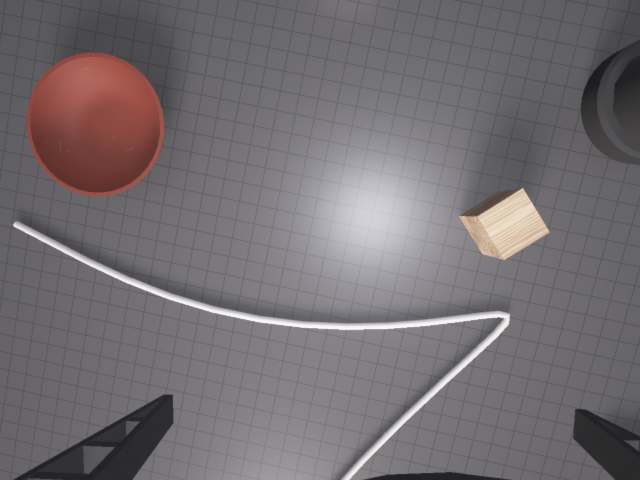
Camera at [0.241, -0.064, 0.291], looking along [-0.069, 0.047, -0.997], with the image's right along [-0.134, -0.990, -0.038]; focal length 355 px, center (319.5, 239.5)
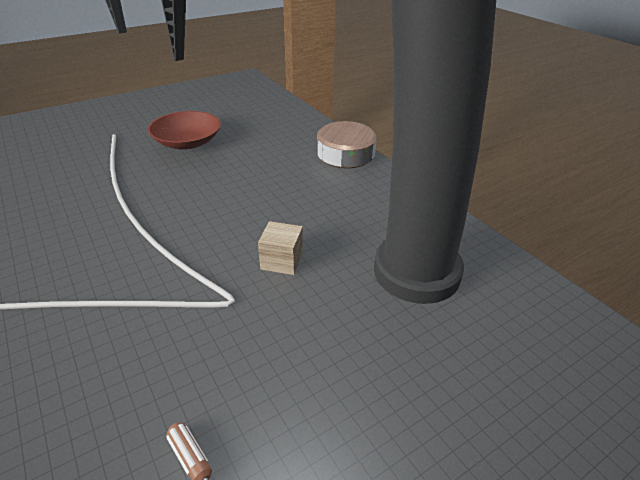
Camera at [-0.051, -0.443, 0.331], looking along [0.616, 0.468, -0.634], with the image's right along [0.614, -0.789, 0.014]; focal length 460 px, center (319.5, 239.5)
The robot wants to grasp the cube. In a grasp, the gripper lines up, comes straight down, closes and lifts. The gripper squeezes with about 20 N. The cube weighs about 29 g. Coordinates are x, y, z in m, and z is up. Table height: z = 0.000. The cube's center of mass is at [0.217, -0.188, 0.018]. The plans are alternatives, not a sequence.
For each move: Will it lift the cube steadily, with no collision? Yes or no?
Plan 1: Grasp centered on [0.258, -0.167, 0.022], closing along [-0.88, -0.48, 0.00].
No
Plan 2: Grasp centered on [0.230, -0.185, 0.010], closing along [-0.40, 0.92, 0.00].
Yes
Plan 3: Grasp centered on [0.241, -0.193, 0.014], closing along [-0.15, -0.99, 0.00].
No
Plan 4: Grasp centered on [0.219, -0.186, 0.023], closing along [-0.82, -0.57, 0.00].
Yes
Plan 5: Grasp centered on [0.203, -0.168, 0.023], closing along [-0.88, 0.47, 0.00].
No
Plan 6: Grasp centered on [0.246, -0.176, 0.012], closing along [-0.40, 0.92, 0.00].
No
